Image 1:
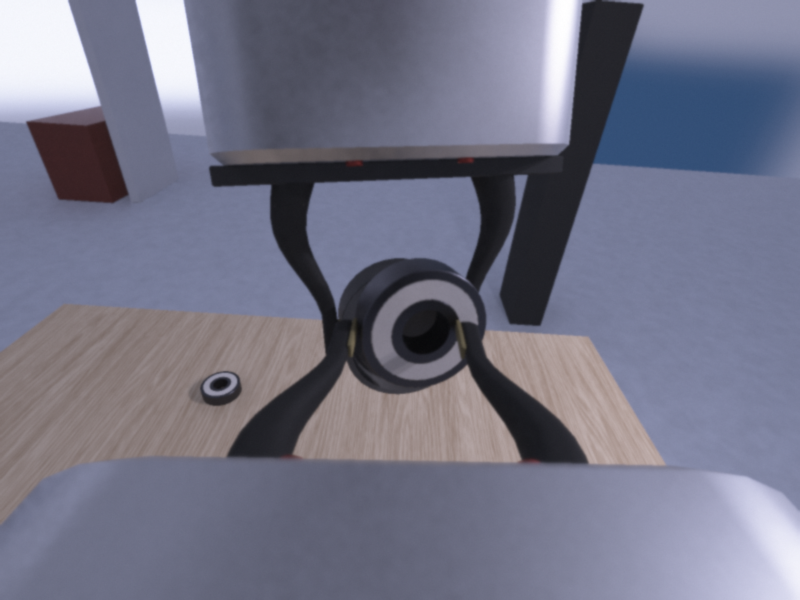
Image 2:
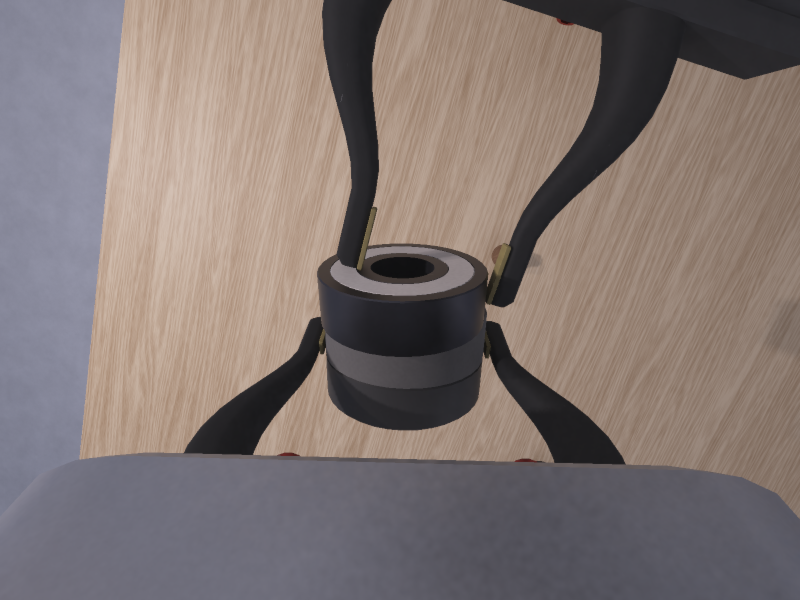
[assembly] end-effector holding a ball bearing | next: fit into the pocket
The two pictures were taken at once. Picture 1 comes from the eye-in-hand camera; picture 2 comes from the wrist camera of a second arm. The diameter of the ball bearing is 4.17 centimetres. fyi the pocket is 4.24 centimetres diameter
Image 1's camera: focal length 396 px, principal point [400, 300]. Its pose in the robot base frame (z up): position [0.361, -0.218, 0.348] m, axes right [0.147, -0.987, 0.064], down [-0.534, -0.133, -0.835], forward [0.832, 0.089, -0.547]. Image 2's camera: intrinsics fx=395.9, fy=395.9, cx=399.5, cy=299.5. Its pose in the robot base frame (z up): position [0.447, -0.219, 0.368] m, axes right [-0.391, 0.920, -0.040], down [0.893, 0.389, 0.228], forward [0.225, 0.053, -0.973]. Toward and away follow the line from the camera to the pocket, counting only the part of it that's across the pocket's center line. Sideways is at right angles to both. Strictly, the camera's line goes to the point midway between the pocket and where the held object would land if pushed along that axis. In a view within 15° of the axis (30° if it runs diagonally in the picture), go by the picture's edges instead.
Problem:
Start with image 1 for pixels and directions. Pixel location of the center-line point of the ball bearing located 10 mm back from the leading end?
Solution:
[423, 328]

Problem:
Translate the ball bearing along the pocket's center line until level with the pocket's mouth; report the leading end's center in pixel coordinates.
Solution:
[413, 312]

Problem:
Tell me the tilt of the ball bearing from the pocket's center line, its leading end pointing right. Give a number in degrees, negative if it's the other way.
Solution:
-3

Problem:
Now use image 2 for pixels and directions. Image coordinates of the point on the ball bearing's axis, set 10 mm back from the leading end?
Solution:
[402, 277]

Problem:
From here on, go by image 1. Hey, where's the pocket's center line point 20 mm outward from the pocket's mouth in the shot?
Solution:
[425, 379]

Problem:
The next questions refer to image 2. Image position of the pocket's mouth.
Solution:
[405, 304]

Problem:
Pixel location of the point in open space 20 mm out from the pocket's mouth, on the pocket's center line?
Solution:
[407, 236]

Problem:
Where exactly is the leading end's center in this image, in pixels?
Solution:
[402, 313]

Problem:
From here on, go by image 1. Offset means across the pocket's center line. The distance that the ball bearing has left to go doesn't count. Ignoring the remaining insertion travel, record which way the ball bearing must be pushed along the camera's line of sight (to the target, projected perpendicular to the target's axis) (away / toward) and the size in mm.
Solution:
Away, 11.9 mm

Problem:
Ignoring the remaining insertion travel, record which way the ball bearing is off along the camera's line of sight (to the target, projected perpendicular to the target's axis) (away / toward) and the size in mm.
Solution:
Toward, 11.9 mm

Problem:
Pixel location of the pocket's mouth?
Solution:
[409, 344]

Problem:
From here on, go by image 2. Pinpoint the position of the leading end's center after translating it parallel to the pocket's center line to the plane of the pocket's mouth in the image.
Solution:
[402, 321]

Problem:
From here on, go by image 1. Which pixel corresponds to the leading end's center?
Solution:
[414, 316]

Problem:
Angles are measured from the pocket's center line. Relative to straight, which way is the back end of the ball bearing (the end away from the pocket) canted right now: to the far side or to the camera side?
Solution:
Camera side

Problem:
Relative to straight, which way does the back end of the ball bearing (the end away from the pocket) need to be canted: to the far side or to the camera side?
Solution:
Far side
